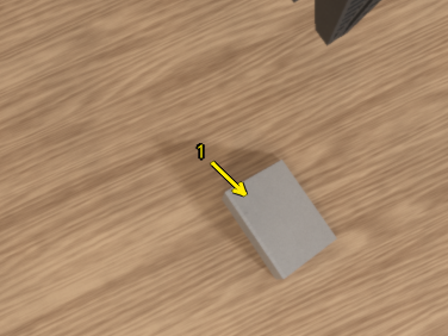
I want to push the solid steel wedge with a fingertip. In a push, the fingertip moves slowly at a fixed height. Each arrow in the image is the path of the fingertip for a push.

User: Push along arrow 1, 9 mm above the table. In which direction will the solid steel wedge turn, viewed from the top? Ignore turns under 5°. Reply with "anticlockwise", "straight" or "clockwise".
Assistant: straight
